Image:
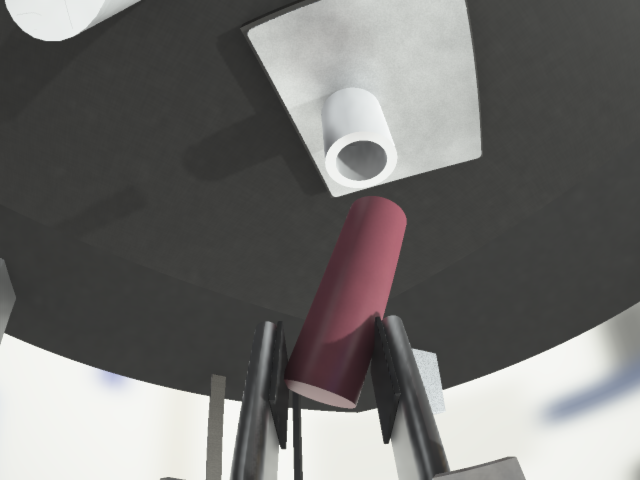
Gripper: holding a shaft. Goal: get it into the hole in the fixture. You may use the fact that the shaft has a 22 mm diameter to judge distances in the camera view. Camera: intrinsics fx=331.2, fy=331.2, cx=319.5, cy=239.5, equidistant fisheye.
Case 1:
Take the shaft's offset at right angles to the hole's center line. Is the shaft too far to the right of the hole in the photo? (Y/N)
Y
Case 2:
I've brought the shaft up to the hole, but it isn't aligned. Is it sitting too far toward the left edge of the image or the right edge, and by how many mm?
The right edge, 1.9 mm
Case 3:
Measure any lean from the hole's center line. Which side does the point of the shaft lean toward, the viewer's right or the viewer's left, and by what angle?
The viewer's right, 21°
